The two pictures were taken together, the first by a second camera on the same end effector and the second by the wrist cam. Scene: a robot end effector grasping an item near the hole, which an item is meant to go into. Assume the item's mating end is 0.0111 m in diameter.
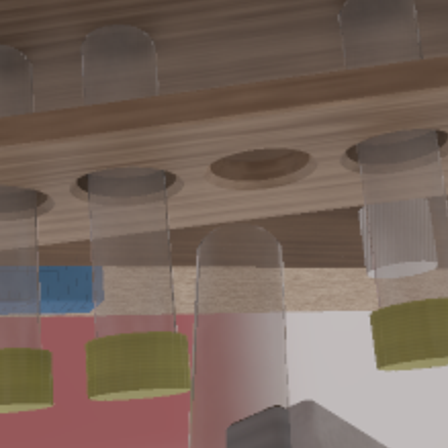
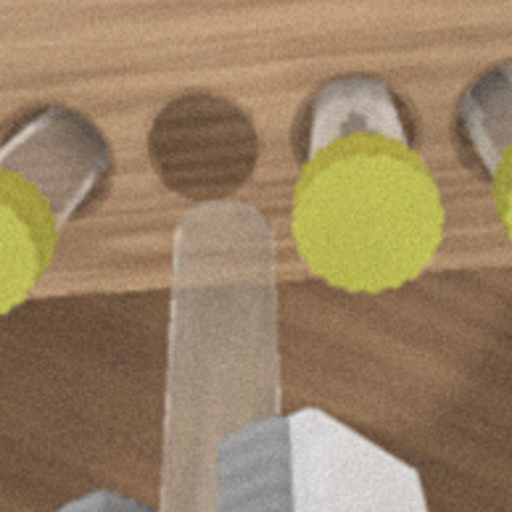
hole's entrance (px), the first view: [260, 170]
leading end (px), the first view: [239, 249]
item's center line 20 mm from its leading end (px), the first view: [239, 380]
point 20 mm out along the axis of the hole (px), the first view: [275, 309]
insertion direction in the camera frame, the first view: [-0.10, -0.97, 0.24]
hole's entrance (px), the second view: [201, 150]
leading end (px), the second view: [224, 230]
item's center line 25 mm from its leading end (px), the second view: [223, 424]
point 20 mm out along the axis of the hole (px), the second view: [177, 206]
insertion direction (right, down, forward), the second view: [0.08, -0.39, 0.92]
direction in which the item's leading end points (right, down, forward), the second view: [-0.01, -0.76, 0.65]
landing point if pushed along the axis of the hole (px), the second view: [234, 193]
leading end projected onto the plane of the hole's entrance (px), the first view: [230, 158]

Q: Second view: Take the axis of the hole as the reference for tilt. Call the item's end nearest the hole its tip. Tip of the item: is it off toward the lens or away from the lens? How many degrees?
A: Toward the lens, 23.9°

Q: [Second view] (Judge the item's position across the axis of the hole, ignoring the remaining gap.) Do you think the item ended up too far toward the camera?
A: No

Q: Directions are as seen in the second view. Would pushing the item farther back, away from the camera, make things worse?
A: Yes

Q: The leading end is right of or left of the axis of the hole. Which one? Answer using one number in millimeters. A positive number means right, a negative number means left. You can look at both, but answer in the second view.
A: 5.7

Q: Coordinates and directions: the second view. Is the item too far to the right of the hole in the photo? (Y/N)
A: Y
